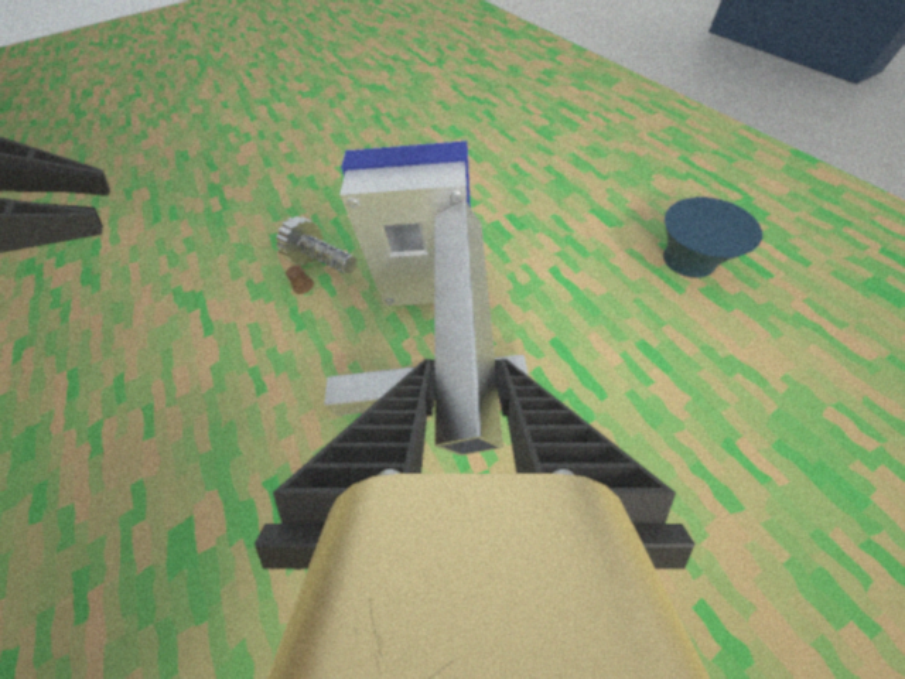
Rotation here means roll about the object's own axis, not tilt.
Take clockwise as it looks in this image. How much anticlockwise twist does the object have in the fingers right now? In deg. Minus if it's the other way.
+32
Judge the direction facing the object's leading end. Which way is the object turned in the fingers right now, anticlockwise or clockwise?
Clockwise
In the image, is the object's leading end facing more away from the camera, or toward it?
Away
